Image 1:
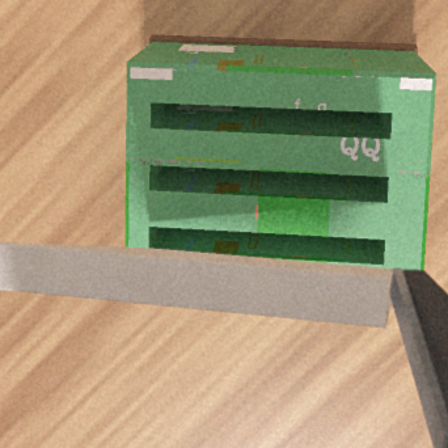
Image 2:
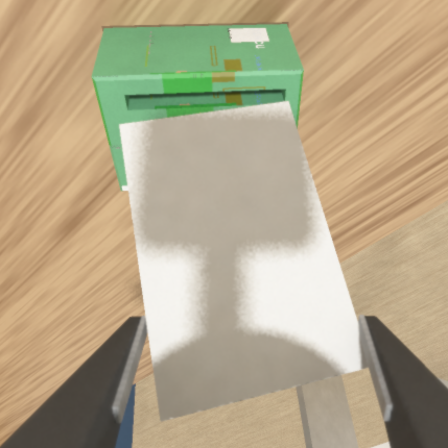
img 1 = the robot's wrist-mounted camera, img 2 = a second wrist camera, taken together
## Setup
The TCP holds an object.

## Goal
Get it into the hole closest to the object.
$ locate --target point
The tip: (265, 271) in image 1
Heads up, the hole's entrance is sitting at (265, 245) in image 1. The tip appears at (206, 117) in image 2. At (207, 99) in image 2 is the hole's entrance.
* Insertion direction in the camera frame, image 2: [-0.13, -0.70, 0.70]
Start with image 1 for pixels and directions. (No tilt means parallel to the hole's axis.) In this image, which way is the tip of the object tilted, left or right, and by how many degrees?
Right, 9 degrees
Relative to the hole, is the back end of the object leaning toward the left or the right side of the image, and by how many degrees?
Toward the left side, 9 degrees
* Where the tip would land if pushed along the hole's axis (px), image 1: (267, 250)
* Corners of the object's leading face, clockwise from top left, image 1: (147, 247), (393, 268), (392, 297), (145, 274)
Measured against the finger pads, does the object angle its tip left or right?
Right
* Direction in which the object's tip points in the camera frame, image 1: [0.21, 0.23, 0.95]
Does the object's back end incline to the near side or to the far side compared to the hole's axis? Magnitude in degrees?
Near side, 21°
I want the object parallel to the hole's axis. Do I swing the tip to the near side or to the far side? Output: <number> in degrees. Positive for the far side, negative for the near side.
-21
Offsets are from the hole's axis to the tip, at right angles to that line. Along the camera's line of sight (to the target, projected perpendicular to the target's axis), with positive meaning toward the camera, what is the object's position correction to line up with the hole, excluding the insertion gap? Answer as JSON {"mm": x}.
{"mm": 1.4}
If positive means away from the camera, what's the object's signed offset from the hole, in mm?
+1.4 mm
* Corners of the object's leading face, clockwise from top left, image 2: (119, 124), (288, 100), (285, 110), (122, 134)
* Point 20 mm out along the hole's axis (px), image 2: (209, 129)
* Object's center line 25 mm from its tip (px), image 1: (248, 273)
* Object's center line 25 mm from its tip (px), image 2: (220, 176)
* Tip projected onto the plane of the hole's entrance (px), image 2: (205, 96)
